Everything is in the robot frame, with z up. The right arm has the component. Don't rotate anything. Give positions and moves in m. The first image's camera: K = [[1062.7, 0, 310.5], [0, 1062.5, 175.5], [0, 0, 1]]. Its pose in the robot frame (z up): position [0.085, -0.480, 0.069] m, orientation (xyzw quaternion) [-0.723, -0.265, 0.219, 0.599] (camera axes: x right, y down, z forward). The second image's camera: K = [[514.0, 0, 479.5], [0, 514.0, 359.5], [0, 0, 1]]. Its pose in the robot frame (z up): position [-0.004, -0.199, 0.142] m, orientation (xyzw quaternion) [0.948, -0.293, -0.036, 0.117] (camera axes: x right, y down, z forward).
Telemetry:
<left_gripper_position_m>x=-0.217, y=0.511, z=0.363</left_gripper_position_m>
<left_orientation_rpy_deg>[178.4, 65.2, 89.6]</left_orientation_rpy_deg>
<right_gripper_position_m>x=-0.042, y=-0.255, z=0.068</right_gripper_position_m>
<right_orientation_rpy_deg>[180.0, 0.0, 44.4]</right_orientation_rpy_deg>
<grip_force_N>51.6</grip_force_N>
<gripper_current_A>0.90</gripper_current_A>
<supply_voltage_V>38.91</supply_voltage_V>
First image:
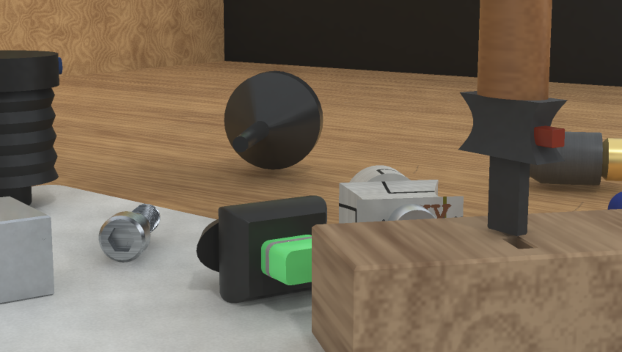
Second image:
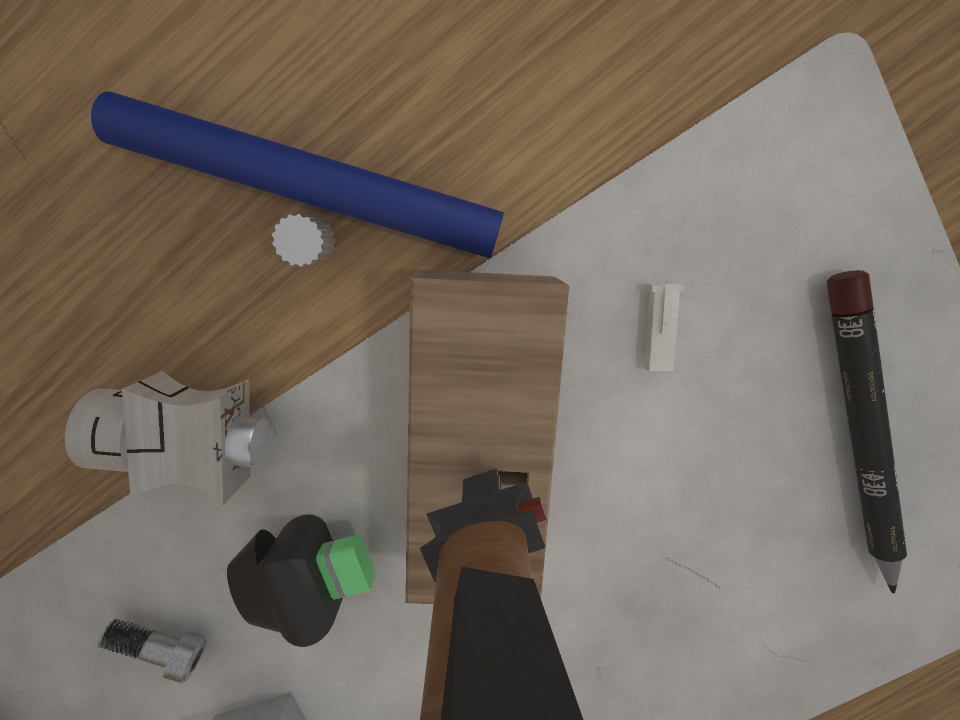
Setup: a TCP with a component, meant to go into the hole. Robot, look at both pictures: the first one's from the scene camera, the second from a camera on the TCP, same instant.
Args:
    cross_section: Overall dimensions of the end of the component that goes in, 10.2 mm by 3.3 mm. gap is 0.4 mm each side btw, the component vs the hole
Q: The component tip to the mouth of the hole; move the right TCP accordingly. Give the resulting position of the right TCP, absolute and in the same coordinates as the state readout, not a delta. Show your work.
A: Now at x=-0.042, y=-0.255, z=0.068
Move by x=0.006, y=-0.005, z=-0.001
x: -0.042 + 0.006 = -0.036
y: -0.255 - 0.005 = -0.260
z: 0.068 - 0.001 = 0.067
Answer: x=-0.036, y=-0.260, z=0.067
